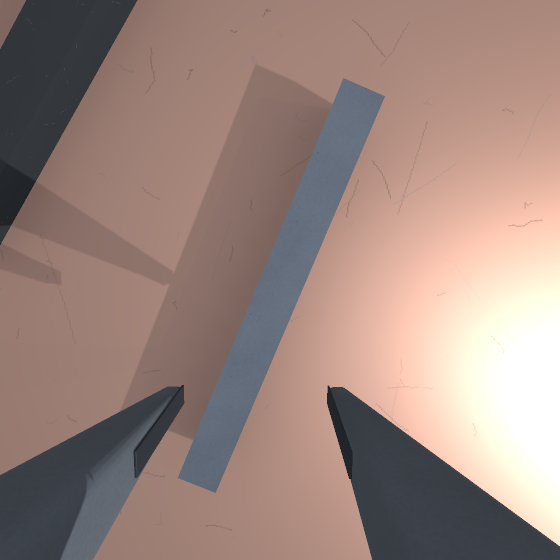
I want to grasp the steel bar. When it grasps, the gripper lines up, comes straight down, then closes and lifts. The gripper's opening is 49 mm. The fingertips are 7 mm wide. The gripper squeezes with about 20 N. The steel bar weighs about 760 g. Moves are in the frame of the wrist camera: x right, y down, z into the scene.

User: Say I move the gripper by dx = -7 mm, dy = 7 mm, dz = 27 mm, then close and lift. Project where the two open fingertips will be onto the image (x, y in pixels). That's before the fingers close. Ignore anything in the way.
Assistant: (184, 390) and (300, 390)

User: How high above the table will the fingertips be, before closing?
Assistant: 32 mm

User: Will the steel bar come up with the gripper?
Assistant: No
